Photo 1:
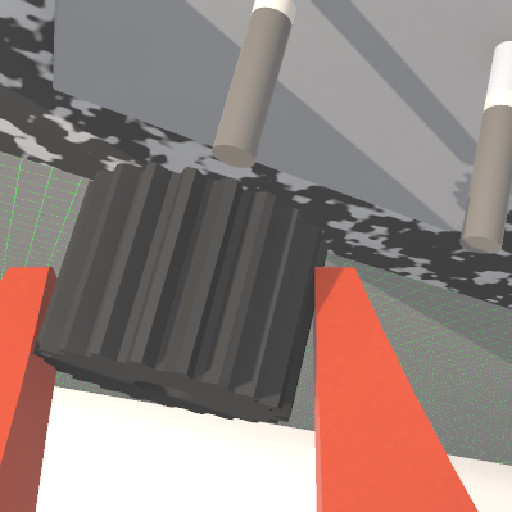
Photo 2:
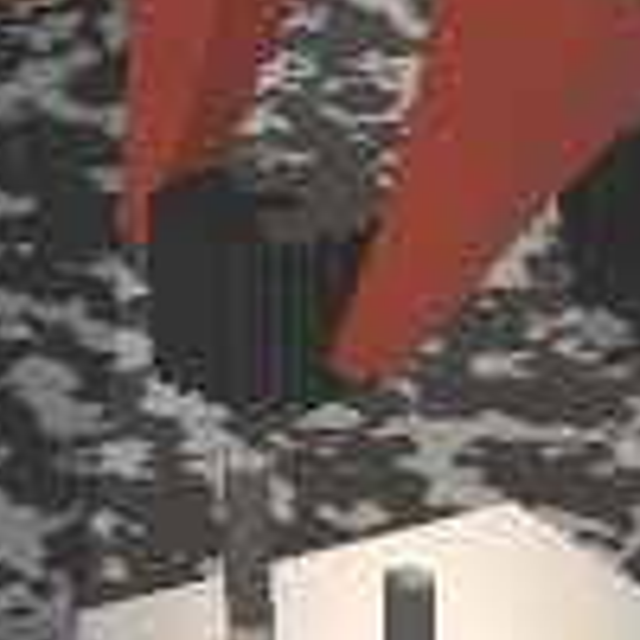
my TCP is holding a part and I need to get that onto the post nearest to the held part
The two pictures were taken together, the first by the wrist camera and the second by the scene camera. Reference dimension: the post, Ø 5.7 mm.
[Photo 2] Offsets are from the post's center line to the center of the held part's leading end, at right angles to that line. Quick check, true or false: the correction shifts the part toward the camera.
True

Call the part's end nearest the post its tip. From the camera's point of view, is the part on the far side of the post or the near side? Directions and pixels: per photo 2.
The far side

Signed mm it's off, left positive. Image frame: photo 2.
-3.3 mm

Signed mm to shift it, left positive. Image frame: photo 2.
3.3 mm
